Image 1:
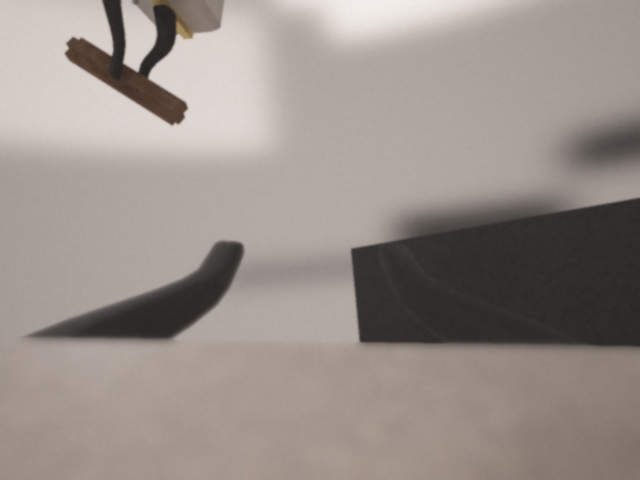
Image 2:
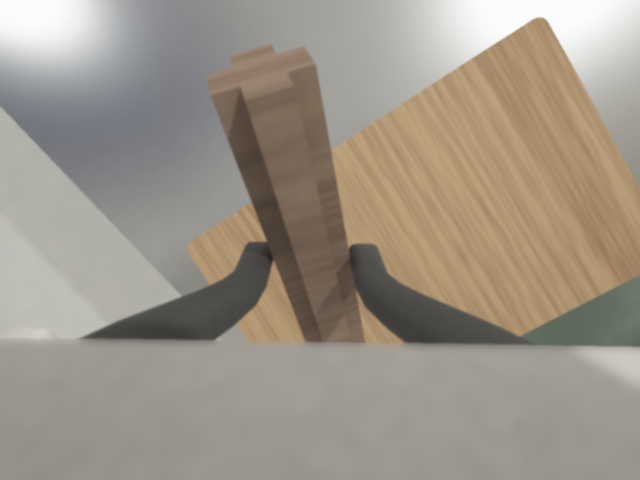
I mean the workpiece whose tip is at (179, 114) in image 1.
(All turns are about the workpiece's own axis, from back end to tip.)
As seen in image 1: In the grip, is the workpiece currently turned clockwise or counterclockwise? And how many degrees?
Clockwise, 16°
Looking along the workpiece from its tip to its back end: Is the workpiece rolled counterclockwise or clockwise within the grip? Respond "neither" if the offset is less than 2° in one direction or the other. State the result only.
Clockwise
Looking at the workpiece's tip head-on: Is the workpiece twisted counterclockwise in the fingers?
No
